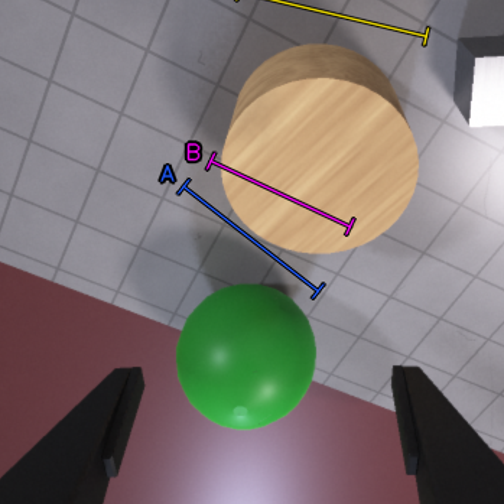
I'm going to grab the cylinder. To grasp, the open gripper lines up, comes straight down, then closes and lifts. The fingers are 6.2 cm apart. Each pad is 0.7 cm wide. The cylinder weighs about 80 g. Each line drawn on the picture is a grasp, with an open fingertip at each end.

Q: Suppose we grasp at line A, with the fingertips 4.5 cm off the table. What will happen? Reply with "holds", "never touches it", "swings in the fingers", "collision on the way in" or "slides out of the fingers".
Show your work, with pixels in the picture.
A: Open fingertips: (183, 186) and (318, 291)
Way in: clear.
Between the pads: nothing. They close 0.5 cm short of it.
Answer: never touches it
